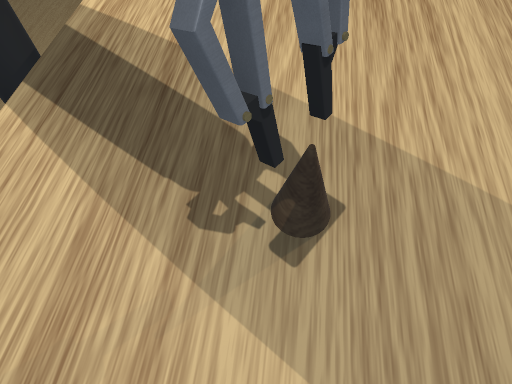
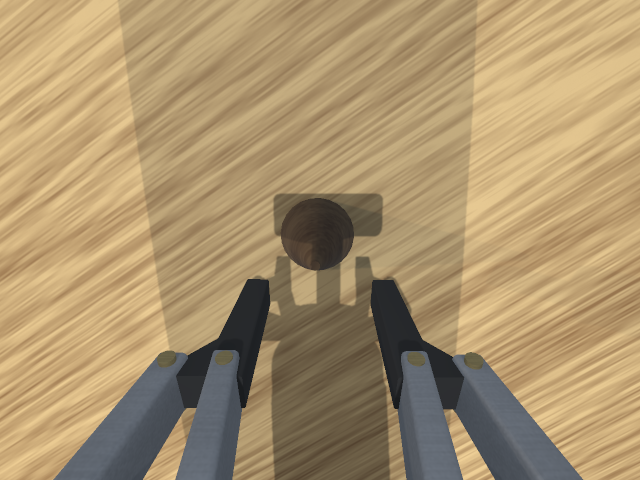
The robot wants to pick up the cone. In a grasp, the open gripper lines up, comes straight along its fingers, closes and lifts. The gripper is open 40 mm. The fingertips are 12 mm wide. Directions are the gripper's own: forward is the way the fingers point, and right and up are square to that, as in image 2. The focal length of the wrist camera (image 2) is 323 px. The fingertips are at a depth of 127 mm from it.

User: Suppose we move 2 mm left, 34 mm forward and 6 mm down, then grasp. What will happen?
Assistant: It's held firmly, and lifts cleanly.

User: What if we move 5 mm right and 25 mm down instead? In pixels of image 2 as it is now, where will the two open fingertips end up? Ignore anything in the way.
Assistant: (284, 341) and (378, 341)

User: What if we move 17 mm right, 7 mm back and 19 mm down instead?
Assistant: (313, 342) and (413, 343)

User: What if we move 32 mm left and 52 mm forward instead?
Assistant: (224, 236) and (298, 236)

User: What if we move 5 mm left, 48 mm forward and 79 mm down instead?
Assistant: (280, 352) and (343, 352)
